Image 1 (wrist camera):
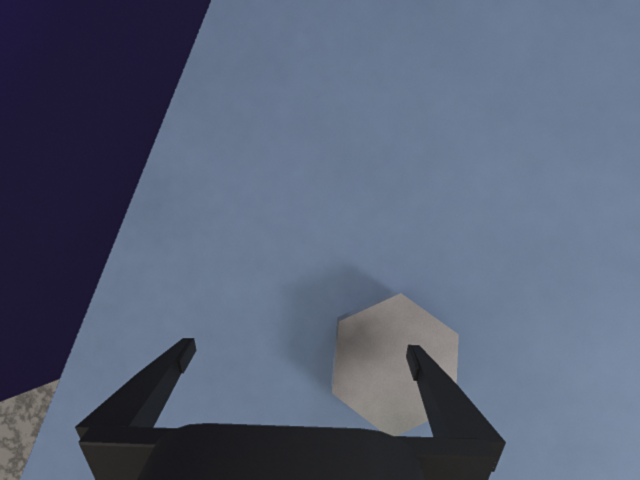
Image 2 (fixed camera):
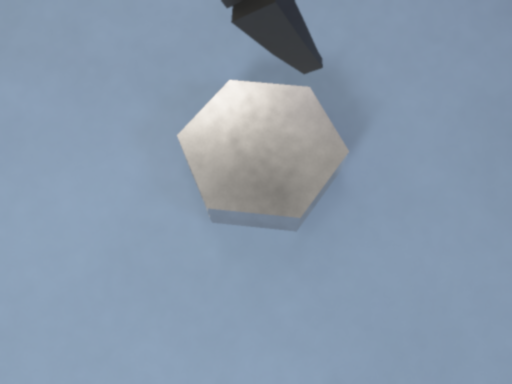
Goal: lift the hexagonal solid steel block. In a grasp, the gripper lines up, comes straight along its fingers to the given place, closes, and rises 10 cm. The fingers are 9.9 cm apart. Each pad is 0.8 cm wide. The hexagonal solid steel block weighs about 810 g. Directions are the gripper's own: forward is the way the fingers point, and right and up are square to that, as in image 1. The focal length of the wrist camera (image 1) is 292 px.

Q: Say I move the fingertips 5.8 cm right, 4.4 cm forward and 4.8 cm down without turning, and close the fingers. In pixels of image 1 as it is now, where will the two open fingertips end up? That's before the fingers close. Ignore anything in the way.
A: (319, 356) and (467, 361)

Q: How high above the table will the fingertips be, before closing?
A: 0.9 cm

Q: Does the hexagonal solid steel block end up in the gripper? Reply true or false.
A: true

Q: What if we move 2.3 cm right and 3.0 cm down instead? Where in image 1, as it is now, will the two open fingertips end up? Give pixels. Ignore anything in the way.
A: (249, 391) and (444, 398)

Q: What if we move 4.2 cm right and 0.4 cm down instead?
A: (284, 353) and (495, 359)

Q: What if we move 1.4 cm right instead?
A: (224, 344) and (435, 351)

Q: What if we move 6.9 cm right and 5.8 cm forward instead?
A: (338, 283) and (491, 287)

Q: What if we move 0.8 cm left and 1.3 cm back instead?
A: (164, 364) and (395, 371)

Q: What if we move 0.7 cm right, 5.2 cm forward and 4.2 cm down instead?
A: (245, 337) and (389, 342)

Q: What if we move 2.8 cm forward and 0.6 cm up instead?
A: (215, 300) and (395, 305)
